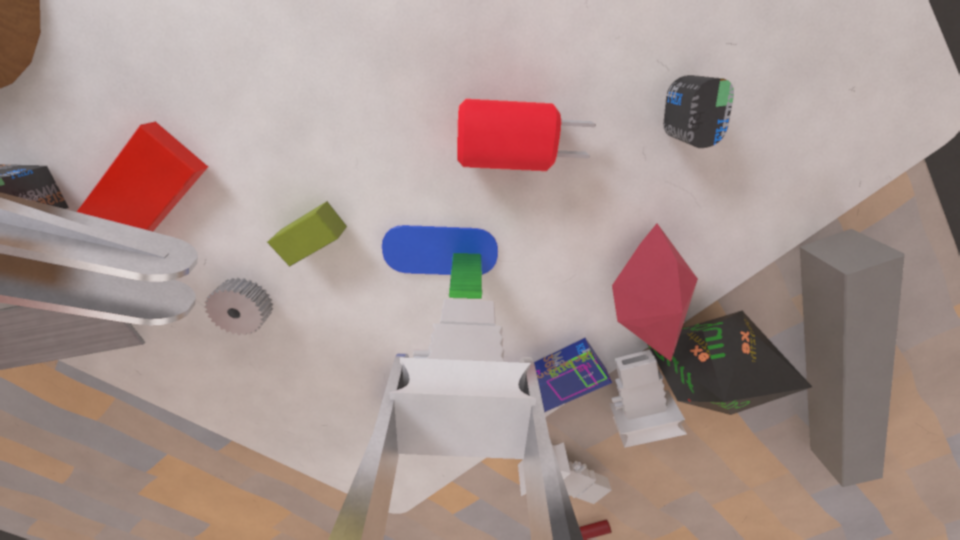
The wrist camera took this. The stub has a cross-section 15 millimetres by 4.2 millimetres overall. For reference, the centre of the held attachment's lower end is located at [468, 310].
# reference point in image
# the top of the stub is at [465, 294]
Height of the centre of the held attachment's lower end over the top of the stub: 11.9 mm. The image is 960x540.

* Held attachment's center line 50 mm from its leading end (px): [463, 398]
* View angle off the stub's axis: 32.9 degrees
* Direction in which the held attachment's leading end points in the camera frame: [0.01, -0.46, 0.89]
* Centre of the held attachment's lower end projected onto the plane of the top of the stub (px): [469, 294]

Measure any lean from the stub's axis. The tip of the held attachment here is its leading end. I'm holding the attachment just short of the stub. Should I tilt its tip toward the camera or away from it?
Toward the camera.

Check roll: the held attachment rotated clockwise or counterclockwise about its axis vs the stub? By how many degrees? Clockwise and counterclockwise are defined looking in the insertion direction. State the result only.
0.0 degrees

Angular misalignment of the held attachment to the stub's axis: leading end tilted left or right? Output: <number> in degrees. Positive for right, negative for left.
1.0

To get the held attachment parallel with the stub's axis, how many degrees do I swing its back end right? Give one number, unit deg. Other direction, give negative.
1.0
